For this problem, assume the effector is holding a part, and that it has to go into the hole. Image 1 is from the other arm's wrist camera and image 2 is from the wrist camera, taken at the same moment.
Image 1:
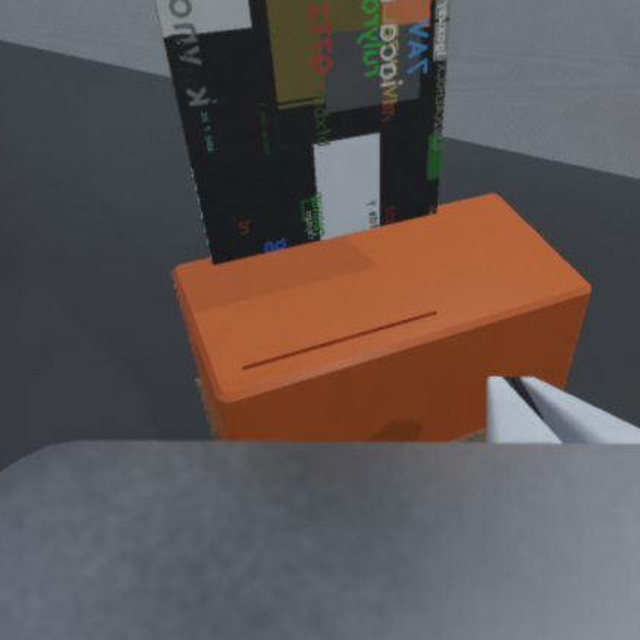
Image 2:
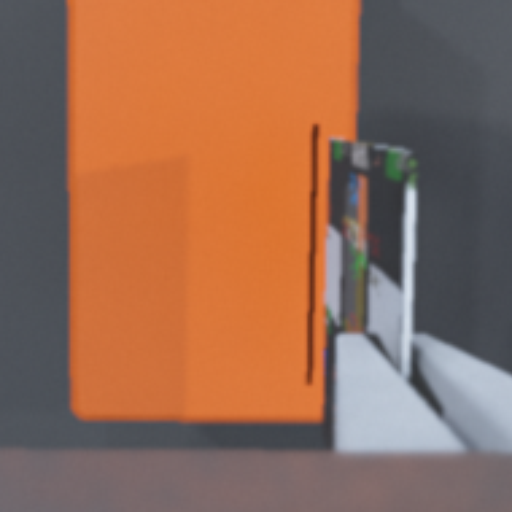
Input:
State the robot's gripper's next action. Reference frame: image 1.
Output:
Shift the part 1.9 mm to the right and 0.7 mm away from the viewer. Then slide it straight in.
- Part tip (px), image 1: (331, 237)
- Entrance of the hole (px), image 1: (344, 338)
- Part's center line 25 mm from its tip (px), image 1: (324, 135)
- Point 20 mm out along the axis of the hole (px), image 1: (341, 279)
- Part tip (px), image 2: (327, 289)
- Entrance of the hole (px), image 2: (312, 256)
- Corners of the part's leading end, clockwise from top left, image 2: (328, 145), (333, 145), (326, 427), (322, 427)
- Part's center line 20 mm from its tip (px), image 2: (339, 306)
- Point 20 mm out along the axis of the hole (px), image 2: (321, 268)
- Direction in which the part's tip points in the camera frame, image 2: [-0.03, -0.15, 0.99]
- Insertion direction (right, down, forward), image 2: [-0.03, -0.15, 0.99]
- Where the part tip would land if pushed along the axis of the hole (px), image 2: (312, 266)
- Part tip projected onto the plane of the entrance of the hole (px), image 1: (337, 341)
